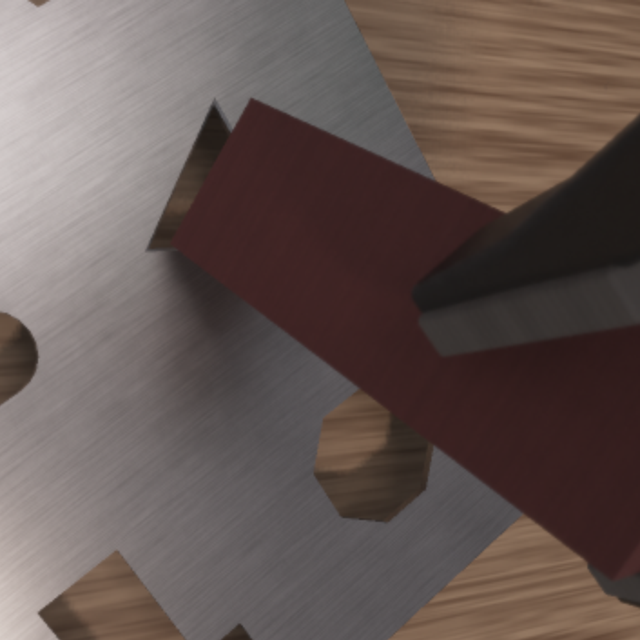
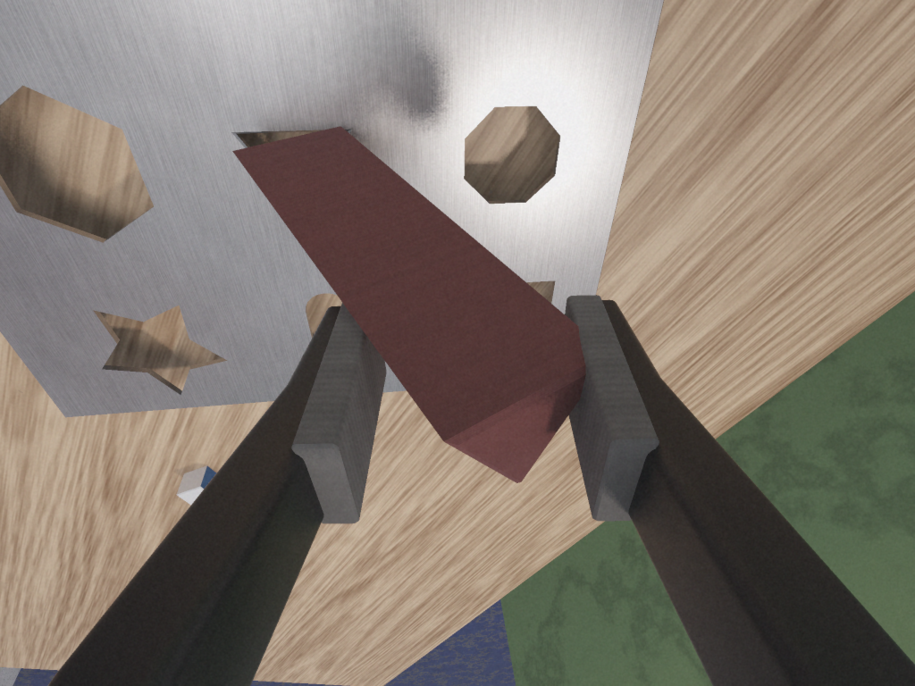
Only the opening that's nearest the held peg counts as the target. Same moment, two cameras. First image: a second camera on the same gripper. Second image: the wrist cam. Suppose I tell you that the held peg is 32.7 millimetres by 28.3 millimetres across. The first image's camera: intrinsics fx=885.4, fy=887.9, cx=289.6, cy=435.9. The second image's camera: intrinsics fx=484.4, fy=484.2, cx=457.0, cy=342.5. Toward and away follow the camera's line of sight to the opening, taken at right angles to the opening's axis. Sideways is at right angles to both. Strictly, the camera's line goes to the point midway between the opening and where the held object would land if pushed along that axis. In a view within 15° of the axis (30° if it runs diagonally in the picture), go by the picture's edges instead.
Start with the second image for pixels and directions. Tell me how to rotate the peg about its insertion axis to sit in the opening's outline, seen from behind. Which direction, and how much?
Clockwise, 2.4 degrees
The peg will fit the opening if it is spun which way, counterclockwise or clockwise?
clockwise
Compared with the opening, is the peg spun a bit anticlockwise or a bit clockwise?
anticlockwise
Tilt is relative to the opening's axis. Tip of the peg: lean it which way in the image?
Right
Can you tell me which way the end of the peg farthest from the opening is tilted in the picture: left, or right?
Right
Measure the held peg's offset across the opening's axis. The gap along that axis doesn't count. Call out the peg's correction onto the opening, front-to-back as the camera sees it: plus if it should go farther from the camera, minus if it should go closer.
+1 mm
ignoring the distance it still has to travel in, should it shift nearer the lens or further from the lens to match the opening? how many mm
further from the lens, 1 mm
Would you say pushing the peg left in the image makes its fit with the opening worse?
Yes
